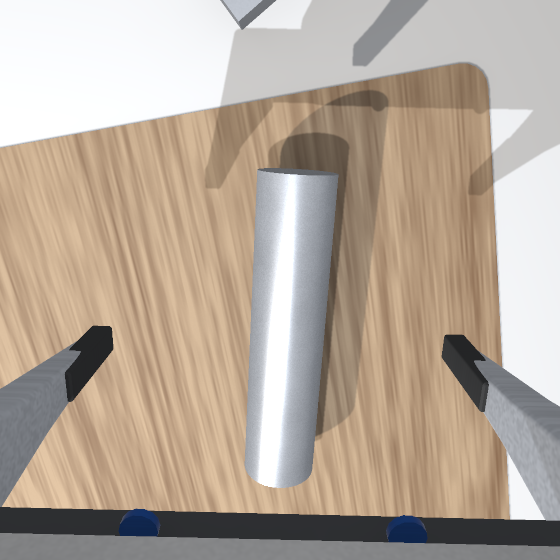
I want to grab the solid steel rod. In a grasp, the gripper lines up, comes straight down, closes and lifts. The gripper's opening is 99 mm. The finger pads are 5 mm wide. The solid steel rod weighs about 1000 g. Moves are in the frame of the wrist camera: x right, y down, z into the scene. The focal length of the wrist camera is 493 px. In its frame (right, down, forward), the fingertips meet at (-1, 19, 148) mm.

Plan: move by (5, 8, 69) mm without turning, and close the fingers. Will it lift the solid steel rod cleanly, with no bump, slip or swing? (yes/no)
no

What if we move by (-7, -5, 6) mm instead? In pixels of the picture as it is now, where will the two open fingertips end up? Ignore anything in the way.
(98, 318) and (414, 326)

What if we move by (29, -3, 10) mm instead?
(213, 326) and (520, 334)
